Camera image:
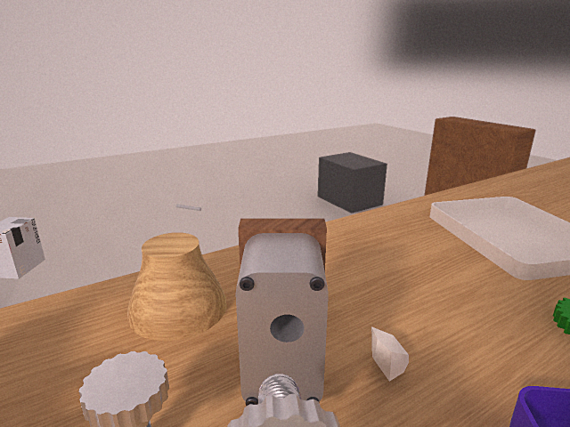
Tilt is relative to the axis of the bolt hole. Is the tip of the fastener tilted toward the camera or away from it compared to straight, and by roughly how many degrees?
Away from the camera, 21°
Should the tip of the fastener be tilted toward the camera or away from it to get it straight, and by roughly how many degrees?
Toward the camera, 21°
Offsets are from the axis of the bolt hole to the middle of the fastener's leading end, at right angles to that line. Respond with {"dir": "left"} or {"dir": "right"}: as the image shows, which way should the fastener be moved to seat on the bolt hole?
{"dir": "right"}
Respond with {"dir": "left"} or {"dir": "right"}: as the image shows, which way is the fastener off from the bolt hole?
{"dir": "left"}
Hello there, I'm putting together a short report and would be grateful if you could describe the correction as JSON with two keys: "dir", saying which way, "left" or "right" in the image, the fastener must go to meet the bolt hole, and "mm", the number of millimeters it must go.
{"dir": "right", "mm": 3.3}
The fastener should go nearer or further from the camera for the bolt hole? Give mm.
Further, 3.4 mm.
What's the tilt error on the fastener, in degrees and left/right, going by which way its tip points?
3° left
